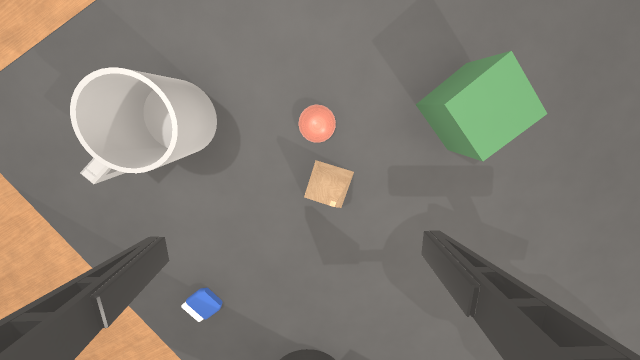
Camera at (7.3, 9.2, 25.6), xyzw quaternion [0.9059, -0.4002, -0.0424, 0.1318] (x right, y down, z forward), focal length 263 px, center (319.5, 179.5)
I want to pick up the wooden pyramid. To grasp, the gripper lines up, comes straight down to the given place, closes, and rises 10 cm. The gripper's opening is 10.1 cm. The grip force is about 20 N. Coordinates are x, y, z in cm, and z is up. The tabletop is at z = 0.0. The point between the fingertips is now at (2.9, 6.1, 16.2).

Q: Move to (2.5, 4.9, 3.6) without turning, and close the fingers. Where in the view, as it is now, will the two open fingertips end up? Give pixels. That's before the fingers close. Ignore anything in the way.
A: (254, 183) and (369, 181)

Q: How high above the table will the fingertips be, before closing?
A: 3.6 cm

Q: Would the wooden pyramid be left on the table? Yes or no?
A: Yes
